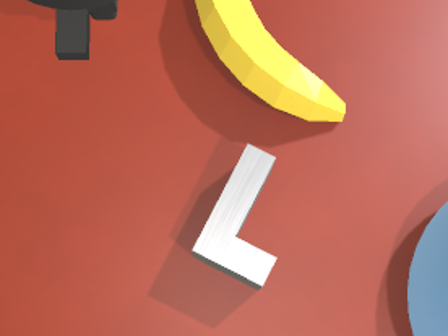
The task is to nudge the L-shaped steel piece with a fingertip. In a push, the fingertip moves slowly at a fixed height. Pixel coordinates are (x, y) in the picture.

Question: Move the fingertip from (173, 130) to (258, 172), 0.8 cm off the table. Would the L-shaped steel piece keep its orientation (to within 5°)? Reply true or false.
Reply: false

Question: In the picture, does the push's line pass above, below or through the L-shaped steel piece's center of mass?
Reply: Above it

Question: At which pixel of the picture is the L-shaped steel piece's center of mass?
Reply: (237, 224)

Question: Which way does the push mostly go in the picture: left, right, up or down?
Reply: right
